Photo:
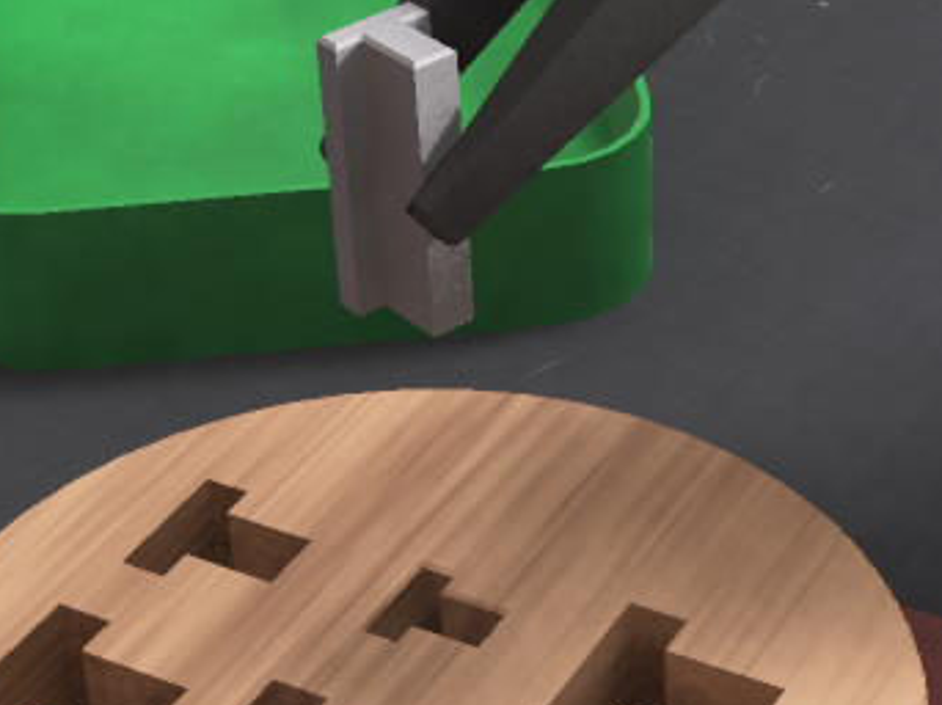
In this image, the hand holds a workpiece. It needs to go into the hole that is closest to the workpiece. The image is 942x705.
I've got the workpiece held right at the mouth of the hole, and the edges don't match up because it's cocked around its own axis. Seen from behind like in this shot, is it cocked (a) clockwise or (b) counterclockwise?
a
